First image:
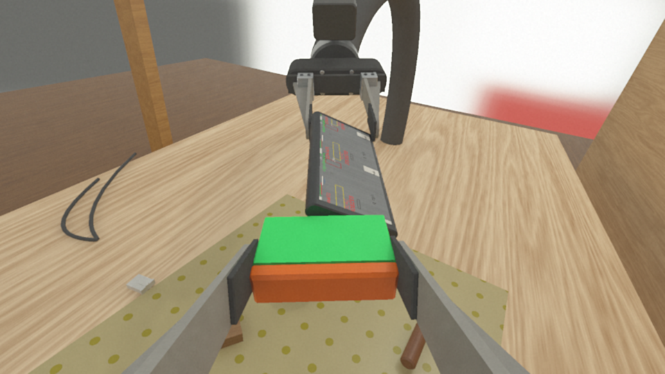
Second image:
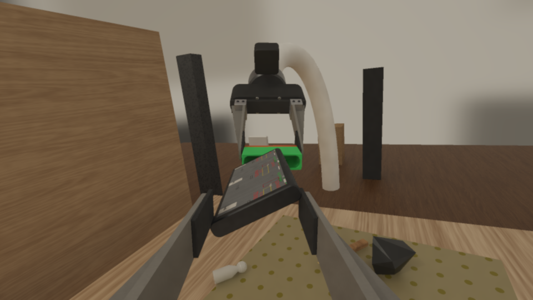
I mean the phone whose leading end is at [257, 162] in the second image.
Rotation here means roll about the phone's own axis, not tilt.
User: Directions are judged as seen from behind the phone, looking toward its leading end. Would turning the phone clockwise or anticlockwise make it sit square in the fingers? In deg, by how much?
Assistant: 26 degrees clockwise

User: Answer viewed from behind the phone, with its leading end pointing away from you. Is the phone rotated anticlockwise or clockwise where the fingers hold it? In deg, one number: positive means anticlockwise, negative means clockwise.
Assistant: +26
